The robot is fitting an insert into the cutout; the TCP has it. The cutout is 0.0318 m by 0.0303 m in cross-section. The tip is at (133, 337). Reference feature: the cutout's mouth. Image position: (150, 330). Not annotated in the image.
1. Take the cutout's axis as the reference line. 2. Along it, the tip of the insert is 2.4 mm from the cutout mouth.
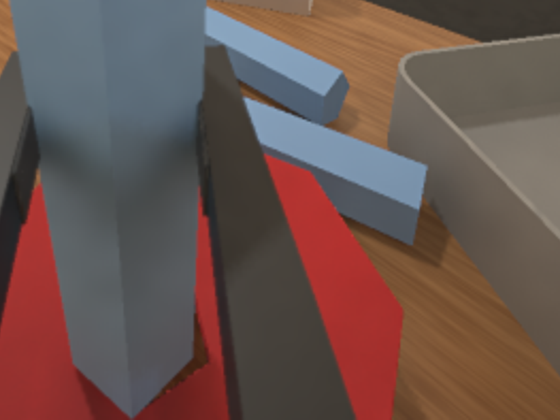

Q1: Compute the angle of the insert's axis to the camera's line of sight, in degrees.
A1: 23
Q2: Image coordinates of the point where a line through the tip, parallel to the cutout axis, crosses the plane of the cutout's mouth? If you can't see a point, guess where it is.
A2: (133, 343)
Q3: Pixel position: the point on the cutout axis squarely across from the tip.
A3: (150, 324)
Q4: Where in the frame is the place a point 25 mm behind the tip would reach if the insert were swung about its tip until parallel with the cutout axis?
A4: (129, 268)
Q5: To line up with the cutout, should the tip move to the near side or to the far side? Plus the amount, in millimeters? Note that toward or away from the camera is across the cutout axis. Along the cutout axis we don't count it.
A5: 2.6 mm to the far side
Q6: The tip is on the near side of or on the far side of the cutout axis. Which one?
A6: near side
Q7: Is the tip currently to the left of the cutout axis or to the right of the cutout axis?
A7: left
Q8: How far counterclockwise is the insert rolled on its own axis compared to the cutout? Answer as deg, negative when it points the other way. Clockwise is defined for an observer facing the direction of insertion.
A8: 9
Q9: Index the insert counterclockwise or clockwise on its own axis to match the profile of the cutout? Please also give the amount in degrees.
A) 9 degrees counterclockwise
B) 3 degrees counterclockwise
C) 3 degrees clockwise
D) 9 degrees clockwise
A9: D
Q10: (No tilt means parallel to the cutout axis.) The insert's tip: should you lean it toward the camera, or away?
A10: toward
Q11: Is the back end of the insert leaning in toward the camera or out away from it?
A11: toward
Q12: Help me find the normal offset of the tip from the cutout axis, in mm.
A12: 5.2
